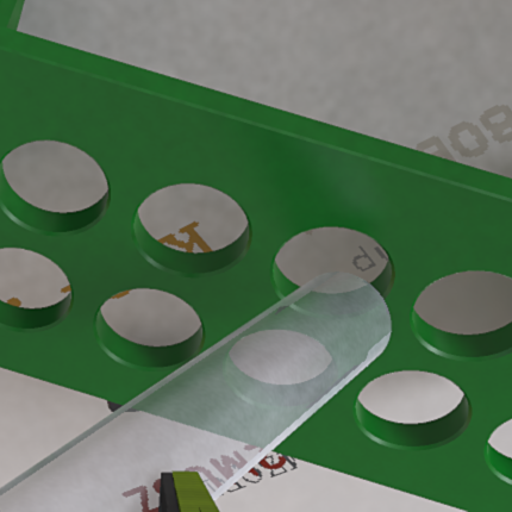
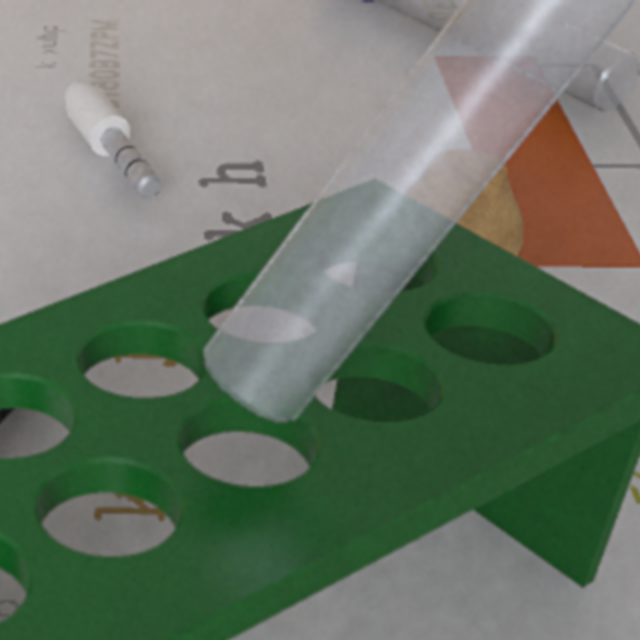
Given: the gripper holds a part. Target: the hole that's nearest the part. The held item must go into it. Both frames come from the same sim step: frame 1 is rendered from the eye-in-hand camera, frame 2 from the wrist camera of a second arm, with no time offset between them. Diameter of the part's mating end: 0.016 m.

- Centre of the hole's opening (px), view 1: [331, 274]
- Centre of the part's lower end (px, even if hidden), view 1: [345, 317]
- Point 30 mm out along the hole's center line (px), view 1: [336, 402]
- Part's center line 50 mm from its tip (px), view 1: [203, 425]
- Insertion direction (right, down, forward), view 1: [0.20, -0.57, 0.80]
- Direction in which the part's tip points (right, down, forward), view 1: [0.60, -0.19, 0.78]
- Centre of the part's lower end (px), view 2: [247, 386]
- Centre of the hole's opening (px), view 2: [248, 439]
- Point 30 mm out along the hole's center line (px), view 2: [270, 258]
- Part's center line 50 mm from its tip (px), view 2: [491, 73]
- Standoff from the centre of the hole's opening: 10.4 mm
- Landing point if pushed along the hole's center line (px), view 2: [240, 445]
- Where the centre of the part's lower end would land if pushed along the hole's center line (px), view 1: [343, 275]

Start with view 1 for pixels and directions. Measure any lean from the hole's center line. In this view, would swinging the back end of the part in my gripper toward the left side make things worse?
Yes

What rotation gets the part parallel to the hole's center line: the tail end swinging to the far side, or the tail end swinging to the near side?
Far side

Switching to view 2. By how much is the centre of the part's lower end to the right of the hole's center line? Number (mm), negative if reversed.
-1.0

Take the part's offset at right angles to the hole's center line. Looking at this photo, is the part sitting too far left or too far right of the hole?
It's sitting too far left.
